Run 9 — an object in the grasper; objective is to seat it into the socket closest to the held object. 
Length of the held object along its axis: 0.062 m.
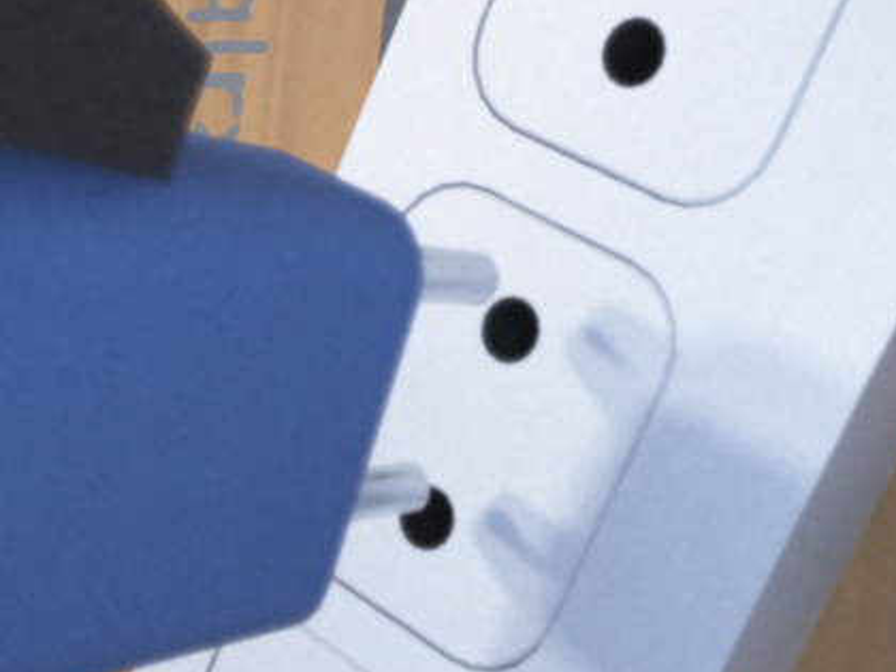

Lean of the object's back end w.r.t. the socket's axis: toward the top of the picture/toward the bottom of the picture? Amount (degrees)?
Down, 5°

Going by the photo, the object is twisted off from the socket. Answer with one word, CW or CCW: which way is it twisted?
CCW
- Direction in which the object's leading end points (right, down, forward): [0.46, -0.07, 0.89]
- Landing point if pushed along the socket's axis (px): (492, 390)

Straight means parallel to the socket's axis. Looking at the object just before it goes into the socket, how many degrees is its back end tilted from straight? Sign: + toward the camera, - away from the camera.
-4°

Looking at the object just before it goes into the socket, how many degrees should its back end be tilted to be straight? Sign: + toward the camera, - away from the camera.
+4°

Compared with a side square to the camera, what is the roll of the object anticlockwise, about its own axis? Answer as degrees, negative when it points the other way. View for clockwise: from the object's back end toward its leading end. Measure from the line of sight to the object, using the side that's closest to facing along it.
-26

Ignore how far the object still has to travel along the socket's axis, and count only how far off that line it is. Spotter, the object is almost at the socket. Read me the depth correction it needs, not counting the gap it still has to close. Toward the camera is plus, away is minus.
-2.3 mm
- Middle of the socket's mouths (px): (467, 425)
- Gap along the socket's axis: 7.3 mm
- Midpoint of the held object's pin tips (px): (446, 385)
